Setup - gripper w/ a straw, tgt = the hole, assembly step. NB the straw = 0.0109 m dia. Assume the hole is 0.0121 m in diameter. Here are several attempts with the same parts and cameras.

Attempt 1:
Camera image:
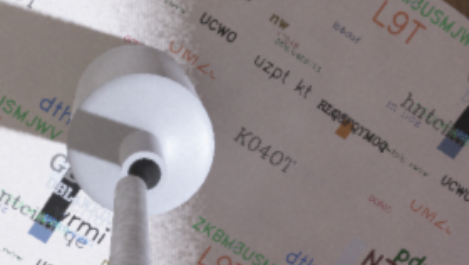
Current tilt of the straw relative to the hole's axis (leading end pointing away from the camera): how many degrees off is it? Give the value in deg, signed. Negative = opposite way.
3
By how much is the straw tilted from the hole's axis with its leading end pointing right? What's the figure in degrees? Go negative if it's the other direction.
1
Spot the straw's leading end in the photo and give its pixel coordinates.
(131, 190)
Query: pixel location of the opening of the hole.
(144, 174)
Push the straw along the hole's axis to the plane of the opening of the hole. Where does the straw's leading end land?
(130, 179)

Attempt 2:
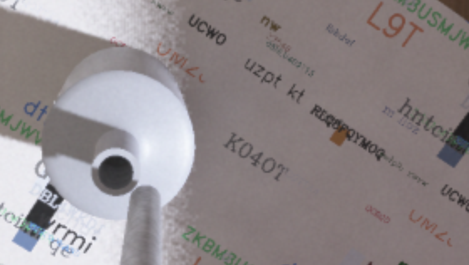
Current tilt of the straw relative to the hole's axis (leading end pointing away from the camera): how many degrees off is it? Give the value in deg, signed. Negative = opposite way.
2
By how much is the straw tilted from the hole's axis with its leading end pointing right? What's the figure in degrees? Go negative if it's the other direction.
2
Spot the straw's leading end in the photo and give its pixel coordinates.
(145, 200)
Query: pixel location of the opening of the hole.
(115, 172)
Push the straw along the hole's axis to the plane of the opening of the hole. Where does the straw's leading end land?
(145, 199)

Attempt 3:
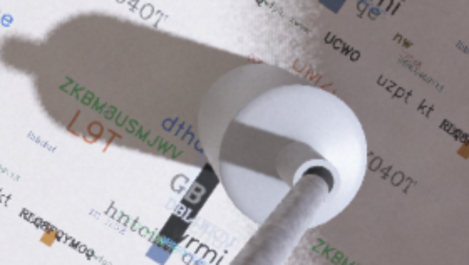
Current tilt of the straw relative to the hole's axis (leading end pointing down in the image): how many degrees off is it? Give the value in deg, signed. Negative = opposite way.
-2
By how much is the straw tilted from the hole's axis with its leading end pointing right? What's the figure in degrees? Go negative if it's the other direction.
25
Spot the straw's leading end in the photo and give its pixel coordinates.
(311, 190)
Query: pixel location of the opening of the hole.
(316, 182)
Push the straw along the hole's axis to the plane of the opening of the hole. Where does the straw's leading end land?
(298, 176)

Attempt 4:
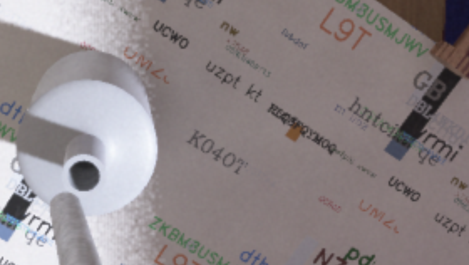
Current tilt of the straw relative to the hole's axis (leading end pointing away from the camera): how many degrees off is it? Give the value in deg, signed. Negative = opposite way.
6
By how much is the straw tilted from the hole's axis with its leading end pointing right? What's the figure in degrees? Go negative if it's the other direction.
-6
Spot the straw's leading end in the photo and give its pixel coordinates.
(65, 207)
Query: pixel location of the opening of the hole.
(83, 176)
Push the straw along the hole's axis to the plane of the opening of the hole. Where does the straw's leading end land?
(69, 180)

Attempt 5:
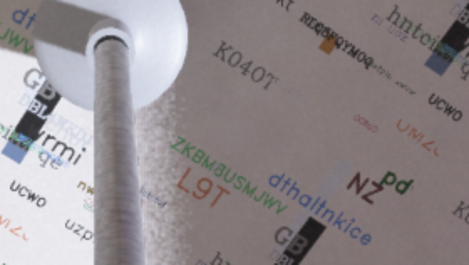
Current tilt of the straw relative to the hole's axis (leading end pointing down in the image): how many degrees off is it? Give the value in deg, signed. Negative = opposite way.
-17
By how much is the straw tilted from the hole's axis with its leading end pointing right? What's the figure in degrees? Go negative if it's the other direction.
-1
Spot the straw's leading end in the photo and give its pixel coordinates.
(111, 55)
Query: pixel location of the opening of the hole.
(110, 52)
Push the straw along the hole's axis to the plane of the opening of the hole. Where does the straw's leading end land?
(111, 47)

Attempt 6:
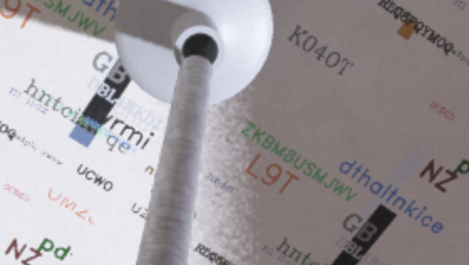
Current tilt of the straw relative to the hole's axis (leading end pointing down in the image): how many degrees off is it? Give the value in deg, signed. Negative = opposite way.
-11
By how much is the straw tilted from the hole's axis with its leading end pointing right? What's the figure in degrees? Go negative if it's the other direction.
7
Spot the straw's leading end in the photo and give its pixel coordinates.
(195, 71)
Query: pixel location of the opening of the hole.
(199, 51)
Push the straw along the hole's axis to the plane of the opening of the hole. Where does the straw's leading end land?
(194, 65)

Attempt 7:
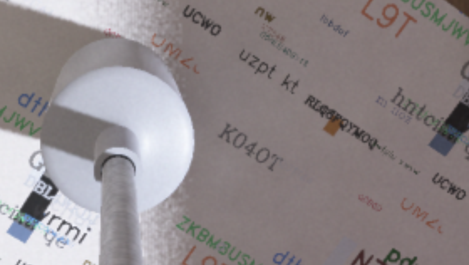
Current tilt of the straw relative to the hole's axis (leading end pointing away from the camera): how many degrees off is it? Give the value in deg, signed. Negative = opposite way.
0
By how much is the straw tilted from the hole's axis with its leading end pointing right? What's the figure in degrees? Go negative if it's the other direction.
0
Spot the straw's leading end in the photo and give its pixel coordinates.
(118, 172)
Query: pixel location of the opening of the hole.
(118, 171)
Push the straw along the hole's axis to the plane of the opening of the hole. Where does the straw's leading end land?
(118, 171)
